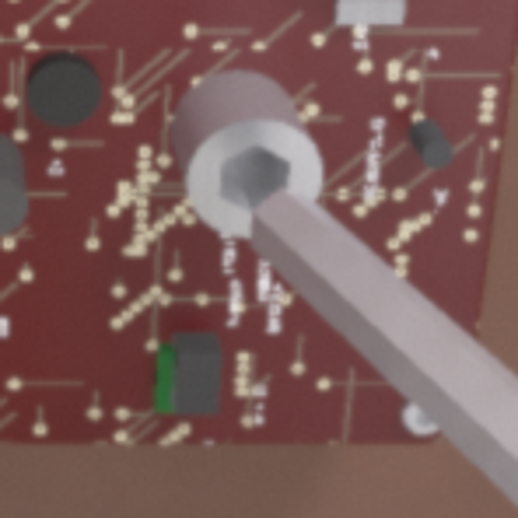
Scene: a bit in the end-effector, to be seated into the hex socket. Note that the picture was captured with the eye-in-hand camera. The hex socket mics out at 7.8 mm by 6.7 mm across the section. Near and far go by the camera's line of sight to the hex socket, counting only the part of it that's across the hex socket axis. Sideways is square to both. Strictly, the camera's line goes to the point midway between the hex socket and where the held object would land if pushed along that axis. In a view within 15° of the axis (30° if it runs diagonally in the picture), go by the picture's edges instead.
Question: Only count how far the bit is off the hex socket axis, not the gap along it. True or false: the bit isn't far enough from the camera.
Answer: True
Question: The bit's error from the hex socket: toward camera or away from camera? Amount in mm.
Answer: Toward camera, 1 mm.
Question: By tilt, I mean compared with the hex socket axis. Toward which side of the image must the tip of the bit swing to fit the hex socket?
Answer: Right
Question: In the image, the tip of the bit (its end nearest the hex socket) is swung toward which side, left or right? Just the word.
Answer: left
